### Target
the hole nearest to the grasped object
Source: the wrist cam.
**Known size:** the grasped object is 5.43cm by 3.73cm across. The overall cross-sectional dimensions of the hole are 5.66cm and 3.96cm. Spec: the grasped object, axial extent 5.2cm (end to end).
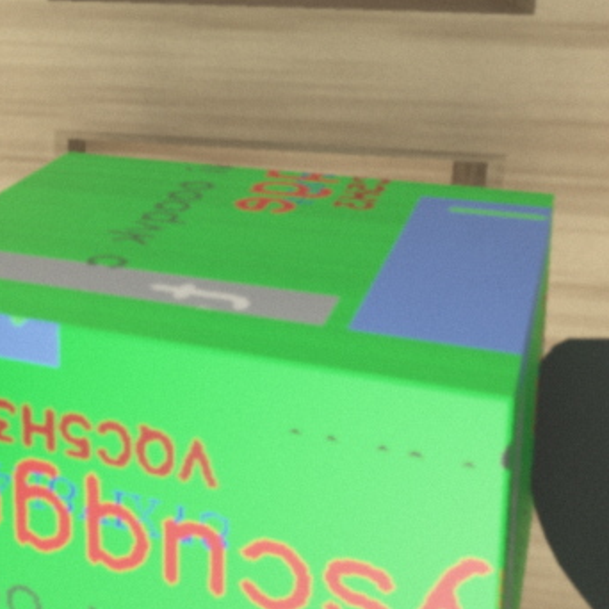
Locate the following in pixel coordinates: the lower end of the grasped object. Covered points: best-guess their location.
(285, 322)
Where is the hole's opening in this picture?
(261, 287)
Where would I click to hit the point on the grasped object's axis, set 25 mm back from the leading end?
(224, 411)
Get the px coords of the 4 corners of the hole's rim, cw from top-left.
(66, 141), (490, 166), (460, 437), (59, 394)
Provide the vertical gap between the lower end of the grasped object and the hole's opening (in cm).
2.9
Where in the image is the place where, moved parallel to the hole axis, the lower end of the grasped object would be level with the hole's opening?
(276, 244)
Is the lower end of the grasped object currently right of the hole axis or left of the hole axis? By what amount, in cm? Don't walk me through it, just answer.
0.3 cm right
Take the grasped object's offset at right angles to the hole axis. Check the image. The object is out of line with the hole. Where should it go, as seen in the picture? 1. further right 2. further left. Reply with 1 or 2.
2
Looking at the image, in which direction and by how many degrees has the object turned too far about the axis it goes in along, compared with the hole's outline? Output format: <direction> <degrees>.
counterclockwise 2.8
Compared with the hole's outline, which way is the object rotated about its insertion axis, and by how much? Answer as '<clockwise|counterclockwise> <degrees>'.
counterclockwise 2.8
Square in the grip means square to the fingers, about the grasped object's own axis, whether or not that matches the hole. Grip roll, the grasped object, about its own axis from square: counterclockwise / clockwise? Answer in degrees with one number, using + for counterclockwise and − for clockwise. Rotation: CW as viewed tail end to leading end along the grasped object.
+3.2
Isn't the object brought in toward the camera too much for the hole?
Yes
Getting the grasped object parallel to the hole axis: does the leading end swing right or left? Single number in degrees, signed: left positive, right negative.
+15.7
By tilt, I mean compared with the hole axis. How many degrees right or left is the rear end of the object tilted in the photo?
15.7° left.
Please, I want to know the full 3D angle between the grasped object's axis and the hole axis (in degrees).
15.7
